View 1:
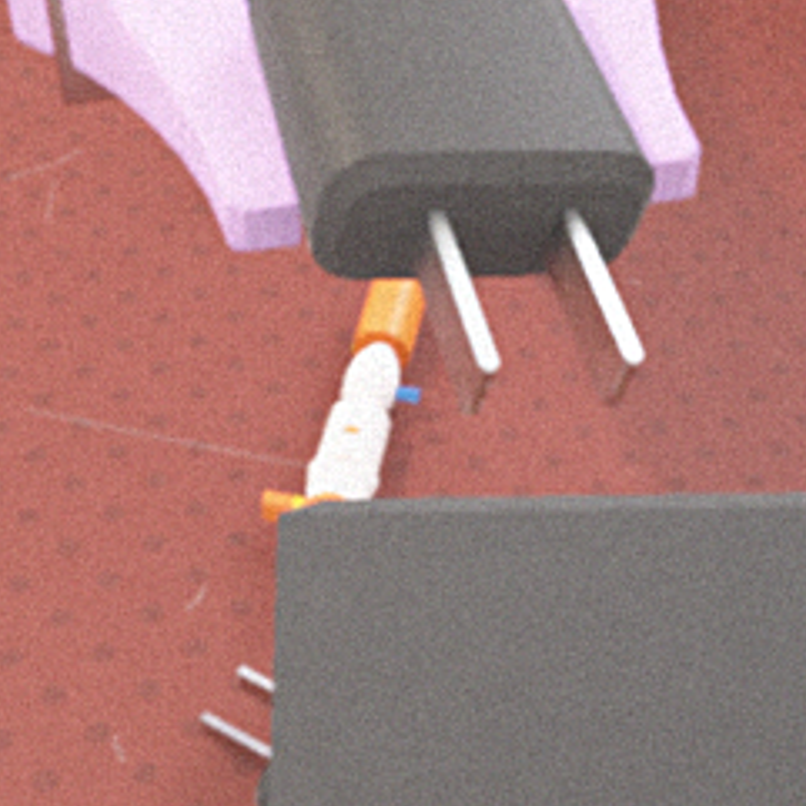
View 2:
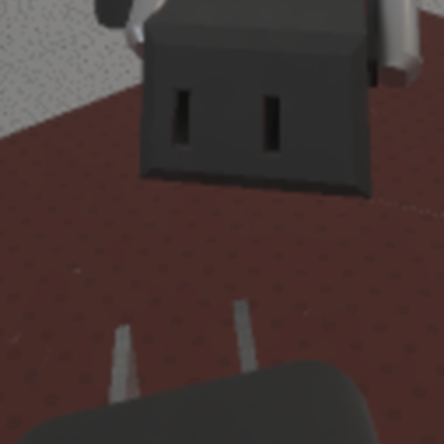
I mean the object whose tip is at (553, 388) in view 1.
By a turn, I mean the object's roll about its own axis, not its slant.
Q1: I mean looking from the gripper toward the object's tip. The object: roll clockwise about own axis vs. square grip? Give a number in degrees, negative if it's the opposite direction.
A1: -9.5
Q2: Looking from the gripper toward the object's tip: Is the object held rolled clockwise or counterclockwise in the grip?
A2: Counterclockwise
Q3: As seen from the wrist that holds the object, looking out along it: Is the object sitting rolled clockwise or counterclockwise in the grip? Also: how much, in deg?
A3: Counterclockwise, 9.5 deg
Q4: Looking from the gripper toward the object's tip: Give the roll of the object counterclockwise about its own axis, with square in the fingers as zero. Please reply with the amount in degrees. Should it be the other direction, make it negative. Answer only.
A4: 9.5
